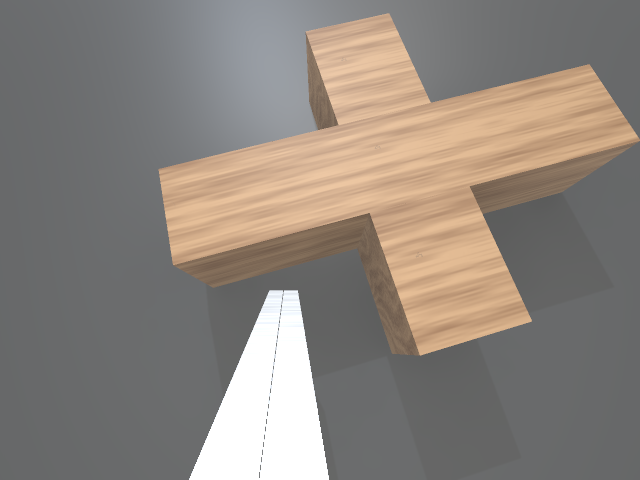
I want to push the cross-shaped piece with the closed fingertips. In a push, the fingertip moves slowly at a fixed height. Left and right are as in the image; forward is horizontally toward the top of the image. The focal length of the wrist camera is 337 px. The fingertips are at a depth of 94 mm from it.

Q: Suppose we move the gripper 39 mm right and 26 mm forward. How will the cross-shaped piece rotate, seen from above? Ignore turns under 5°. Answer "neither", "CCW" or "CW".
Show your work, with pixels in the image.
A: The push goes from [285, 305] to [416, 219].
In the image, it goes mostly right.
The center of mass is at [390, 182]. Projected to the push's height, it's at [394, 172].
The push's line passes below the center of mass.
Pushing right, below the center of mass, turns it counterclockwise.
Answer: CCW

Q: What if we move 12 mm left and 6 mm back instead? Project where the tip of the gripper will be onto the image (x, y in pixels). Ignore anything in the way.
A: [240, 326]

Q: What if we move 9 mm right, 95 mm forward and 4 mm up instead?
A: [319, 33]

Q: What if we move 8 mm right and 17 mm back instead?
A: [314, 372]

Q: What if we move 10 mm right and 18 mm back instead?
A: [323, 374]
